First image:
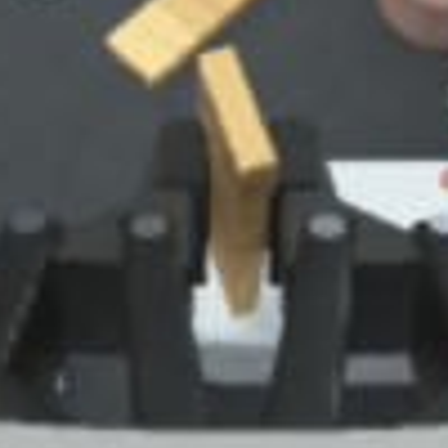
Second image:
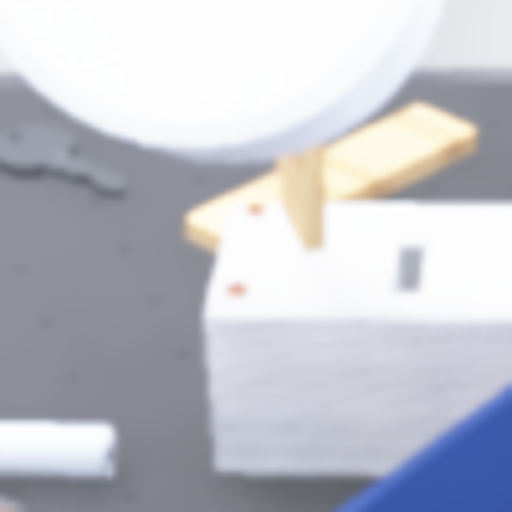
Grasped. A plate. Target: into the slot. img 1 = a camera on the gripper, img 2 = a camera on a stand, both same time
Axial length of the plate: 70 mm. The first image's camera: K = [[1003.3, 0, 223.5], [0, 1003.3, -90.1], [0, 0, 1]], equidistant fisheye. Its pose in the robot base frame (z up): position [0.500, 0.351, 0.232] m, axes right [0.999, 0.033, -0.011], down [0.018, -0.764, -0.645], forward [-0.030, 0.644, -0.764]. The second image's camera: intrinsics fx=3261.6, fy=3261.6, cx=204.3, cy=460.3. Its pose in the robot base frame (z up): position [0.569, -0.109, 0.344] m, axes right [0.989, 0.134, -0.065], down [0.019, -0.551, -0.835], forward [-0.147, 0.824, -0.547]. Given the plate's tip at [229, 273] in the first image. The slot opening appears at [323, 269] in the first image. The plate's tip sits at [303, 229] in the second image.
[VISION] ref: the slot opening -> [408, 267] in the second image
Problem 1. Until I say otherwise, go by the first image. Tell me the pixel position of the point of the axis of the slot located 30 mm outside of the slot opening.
[336, 213]
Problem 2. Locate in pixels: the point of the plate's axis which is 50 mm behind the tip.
[233, 169]
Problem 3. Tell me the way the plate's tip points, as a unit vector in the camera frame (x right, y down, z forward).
[-0.01, 0.63, 0.78]
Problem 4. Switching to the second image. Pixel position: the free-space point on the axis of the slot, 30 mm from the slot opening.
[403, 125]
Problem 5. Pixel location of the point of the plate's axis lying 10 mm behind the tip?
[301, 183]
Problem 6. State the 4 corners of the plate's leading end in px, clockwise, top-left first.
[279, 208], [304, 204], [328, 251], [302, 255]
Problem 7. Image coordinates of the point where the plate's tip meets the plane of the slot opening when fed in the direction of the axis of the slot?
[306, 279]
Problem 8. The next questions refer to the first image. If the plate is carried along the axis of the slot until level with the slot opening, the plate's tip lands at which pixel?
[229, 290]
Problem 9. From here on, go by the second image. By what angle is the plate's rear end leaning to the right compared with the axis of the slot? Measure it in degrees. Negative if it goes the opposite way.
1
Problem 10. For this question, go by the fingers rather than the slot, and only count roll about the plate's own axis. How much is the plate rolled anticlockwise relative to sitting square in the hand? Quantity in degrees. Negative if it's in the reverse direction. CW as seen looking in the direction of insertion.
19
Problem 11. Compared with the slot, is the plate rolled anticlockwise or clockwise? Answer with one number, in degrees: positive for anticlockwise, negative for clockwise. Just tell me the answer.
20
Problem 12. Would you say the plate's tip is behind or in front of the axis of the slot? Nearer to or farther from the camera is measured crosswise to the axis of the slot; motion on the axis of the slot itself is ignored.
in front
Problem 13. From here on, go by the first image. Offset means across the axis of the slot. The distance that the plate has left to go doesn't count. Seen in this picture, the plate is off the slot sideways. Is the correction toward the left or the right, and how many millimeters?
Toward the right, 18.3 mm
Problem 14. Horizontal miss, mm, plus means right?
-18.3 mm
